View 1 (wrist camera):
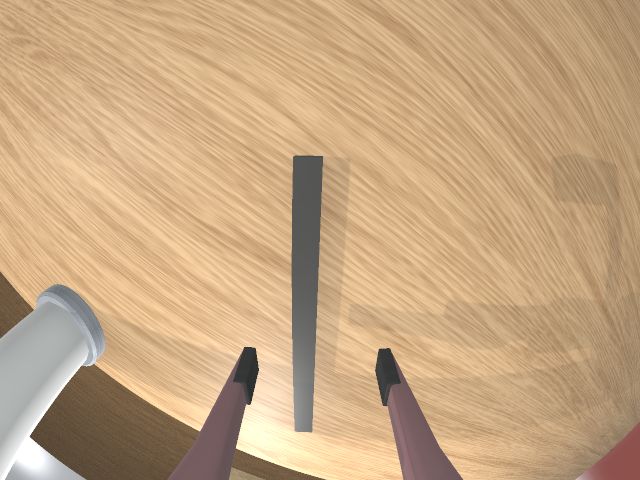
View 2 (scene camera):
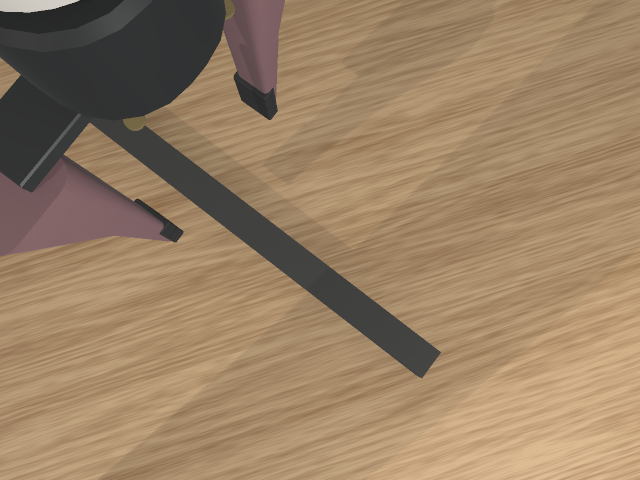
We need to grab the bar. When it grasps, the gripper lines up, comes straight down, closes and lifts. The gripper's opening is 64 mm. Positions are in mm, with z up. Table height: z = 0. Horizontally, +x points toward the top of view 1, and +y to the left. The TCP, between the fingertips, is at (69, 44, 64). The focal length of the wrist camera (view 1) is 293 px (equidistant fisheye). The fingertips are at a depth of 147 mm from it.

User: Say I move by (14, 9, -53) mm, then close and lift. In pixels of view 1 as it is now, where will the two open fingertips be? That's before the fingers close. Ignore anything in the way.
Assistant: (257, 289) and (352, 290)

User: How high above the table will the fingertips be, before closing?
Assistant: 10 mm

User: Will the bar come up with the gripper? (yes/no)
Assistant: yes
